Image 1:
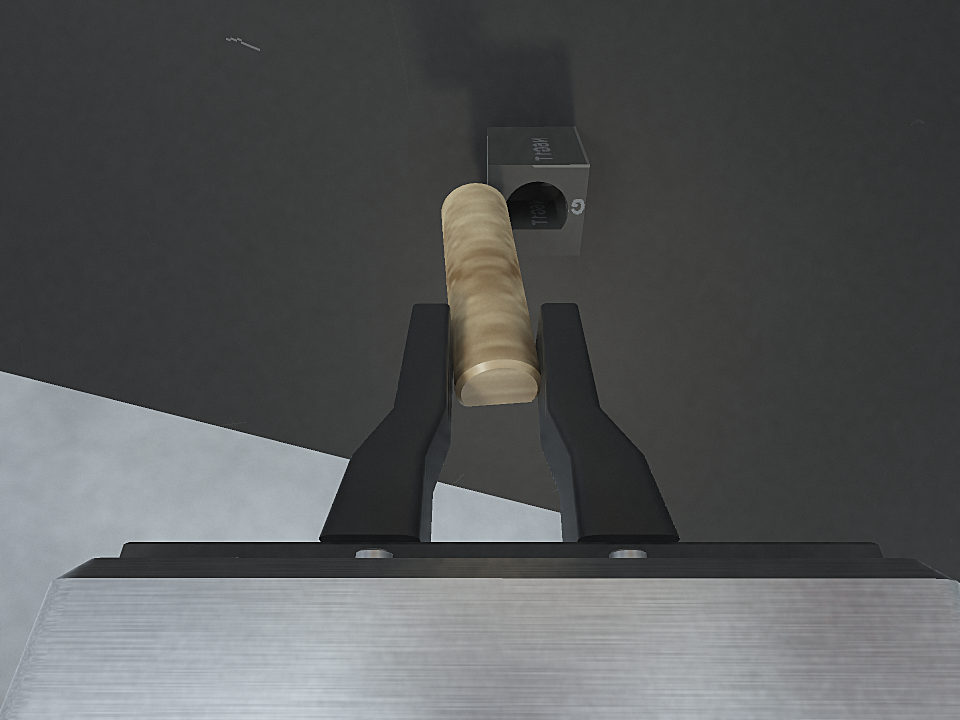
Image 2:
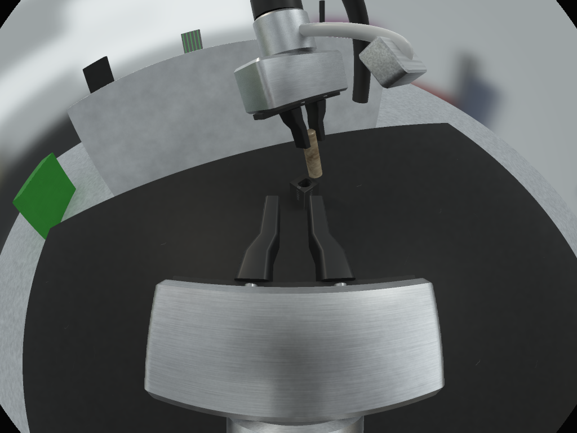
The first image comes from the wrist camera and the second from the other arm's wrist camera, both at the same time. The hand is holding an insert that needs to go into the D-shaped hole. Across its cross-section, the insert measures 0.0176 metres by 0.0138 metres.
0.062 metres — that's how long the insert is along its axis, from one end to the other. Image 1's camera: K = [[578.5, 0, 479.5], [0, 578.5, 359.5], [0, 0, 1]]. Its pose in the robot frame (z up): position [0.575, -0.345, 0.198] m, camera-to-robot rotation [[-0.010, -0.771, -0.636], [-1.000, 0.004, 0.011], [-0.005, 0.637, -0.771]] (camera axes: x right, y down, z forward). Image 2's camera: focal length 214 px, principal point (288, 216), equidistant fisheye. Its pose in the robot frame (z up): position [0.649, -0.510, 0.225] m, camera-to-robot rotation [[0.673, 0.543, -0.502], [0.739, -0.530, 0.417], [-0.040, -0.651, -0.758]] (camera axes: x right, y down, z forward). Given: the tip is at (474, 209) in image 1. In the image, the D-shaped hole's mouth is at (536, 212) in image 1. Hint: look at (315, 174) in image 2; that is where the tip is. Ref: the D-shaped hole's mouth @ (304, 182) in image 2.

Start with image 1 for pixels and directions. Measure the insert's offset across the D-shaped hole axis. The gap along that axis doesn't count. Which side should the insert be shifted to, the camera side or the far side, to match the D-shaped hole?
The far side, 4.8 mm.
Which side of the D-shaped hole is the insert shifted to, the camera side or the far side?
The camera side, 4.8 mm.
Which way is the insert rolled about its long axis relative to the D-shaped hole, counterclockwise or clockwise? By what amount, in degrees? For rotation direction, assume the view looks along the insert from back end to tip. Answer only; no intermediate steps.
0.0°
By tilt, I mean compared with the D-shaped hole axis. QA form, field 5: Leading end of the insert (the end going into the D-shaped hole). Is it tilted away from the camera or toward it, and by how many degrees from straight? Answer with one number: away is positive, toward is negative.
-10.2°
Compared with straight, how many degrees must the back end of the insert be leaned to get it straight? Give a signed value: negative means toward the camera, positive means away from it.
-10.2°
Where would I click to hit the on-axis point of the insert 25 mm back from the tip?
(482, 271)
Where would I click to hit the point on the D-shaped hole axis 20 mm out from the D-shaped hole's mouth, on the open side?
(541, 247)
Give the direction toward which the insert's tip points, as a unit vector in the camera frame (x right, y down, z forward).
[-0.09, -0.75, 0.65]
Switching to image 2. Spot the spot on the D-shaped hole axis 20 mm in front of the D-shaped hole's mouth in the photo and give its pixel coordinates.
(304, 170)
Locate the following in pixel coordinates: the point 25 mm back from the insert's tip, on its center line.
(312, 158)
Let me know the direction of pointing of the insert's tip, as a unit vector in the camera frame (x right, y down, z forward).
[0.22, 0.68, 0.70]
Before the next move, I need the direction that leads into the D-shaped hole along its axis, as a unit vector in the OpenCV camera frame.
[0.04, 0.65, 0.76]
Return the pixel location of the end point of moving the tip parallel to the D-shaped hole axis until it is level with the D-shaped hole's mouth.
(315, 177)
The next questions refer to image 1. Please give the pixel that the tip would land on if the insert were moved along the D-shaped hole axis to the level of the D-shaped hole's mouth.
(474, 201)
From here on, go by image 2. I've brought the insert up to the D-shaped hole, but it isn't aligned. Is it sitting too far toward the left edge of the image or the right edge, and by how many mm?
The right edge, 14.0 mm
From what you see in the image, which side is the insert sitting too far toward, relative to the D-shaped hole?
The right
